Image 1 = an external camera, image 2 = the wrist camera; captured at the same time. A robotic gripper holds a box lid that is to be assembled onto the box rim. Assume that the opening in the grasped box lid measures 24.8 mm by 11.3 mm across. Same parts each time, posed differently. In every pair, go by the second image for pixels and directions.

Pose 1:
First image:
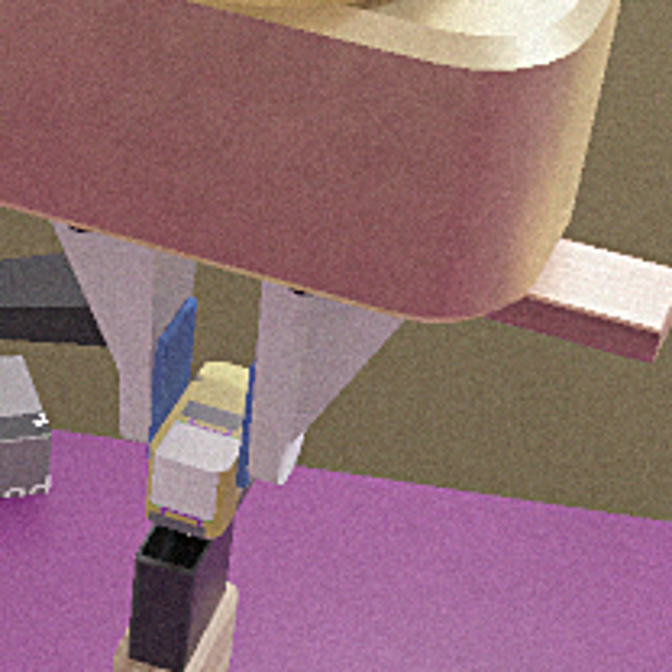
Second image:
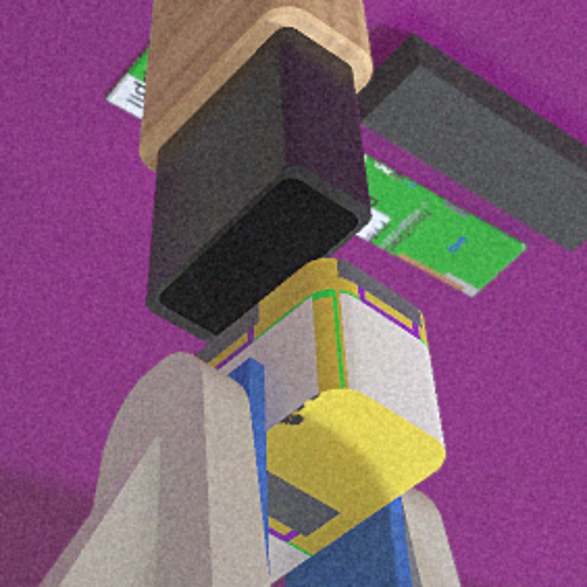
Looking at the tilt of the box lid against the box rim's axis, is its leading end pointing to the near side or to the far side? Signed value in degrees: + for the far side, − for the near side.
0.0
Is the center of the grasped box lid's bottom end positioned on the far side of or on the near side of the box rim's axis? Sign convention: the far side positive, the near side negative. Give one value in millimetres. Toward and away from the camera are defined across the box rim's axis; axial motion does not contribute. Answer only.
2.4
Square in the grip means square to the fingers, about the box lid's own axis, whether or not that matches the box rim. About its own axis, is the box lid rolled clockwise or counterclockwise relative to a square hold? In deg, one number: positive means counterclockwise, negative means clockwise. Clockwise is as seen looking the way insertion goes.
0.0
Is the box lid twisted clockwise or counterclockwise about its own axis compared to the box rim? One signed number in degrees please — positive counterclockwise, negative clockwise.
-2.5
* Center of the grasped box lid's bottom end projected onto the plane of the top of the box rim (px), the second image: (277, 278)

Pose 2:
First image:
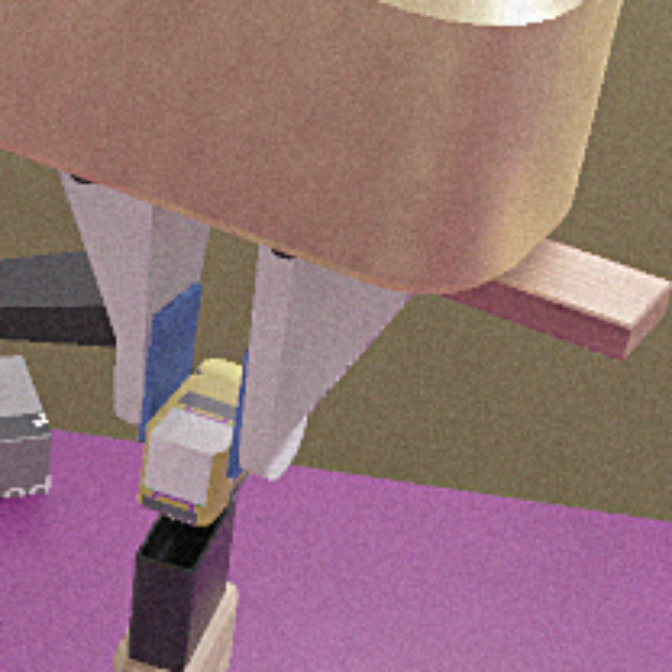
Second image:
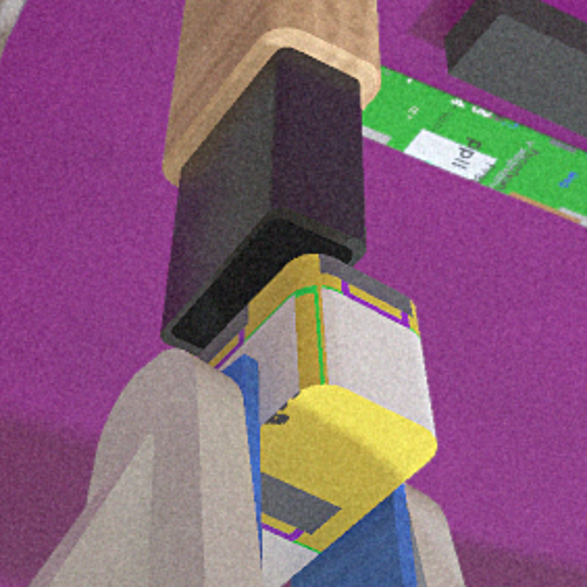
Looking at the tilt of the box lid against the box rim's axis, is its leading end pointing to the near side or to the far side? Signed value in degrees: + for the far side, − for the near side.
5.1
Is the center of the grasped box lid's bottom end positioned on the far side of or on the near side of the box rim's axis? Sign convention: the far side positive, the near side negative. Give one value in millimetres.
-1.6
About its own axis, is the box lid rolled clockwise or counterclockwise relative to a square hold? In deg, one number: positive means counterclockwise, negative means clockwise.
6.2
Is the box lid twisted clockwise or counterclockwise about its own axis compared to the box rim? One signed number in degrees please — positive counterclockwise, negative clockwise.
-4.9
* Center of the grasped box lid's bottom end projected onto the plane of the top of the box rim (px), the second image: (281, 285)

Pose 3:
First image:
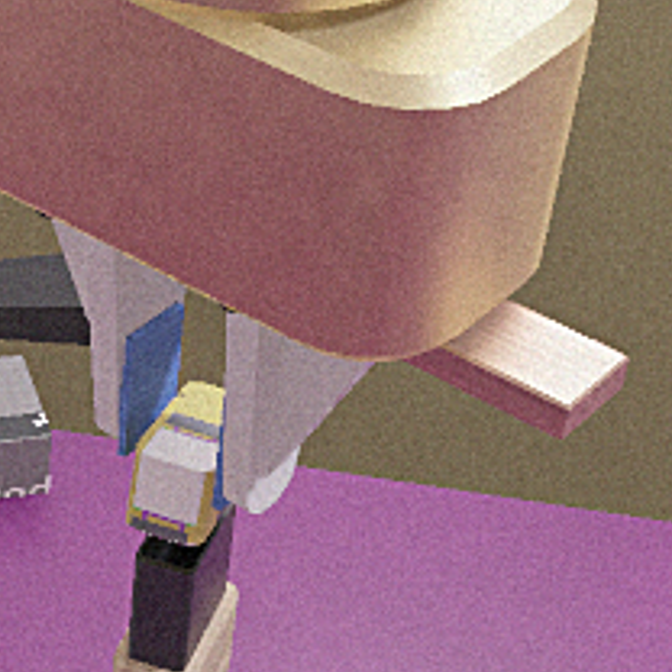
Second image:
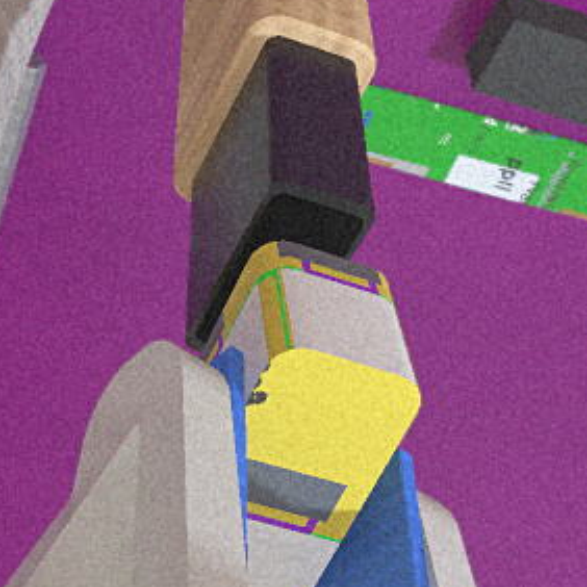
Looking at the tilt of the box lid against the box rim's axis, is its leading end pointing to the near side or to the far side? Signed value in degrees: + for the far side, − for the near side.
8.3
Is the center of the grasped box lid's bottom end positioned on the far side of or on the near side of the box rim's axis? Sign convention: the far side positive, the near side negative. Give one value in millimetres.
2.9
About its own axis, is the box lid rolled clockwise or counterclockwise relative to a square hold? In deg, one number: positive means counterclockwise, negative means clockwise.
17.3
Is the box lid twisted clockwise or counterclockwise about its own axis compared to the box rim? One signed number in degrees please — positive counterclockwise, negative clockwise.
-1.4
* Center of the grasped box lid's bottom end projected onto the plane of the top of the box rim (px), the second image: (268, 302)

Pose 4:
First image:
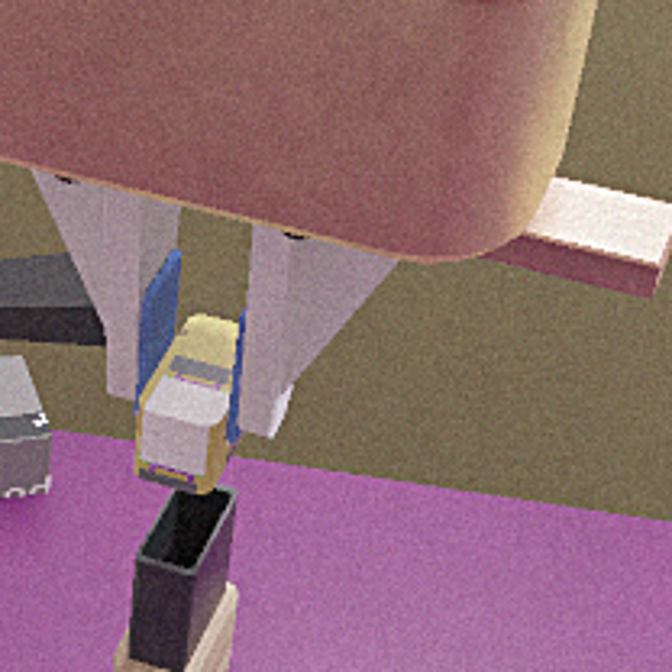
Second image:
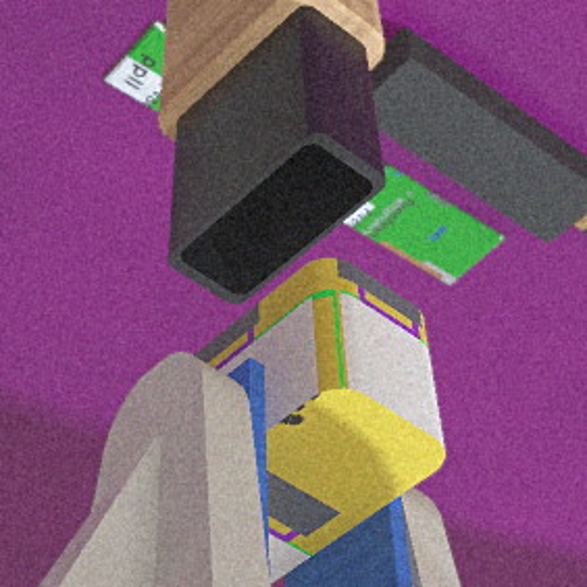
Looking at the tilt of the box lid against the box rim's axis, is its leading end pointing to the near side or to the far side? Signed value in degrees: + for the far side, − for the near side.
0.0
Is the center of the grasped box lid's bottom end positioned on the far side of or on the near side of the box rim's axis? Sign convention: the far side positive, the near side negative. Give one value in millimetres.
0.0
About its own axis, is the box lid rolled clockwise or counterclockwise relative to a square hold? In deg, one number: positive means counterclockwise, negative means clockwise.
0.0
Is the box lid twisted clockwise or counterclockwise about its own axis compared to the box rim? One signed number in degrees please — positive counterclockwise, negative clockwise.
0.0
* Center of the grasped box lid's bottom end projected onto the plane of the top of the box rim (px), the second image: (274, 222)
